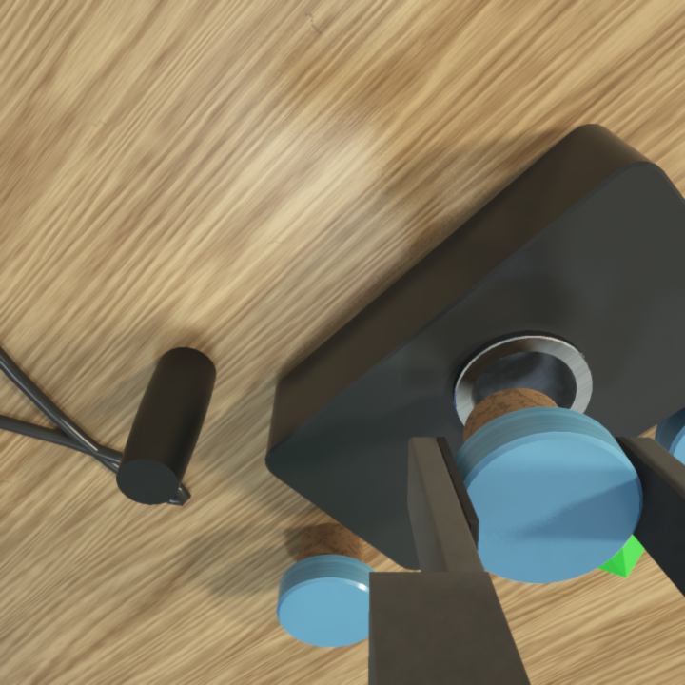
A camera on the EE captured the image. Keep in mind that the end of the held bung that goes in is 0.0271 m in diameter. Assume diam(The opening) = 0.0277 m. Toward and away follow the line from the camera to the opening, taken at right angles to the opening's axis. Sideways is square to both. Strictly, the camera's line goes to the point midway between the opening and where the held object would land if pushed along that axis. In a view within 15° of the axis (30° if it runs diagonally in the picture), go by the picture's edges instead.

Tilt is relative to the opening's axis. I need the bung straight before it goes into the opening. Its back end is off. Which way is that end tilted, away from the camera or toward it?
Toward the camera.
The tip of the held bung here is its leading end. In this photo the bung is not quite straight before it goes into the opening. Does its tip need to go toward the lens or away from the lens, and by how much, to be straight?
Toward the lens, 7°
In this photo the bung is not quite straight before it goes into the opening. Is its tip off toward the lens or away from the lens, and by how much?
Away from the lens, 7°
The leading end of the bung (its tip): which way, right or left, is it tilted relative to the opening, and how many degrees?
Left, 2°
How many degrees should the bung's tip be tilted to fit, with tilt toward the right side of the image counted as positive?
2°
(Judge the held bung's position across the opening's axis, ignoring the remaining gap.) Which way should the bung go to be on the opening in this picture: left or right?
right
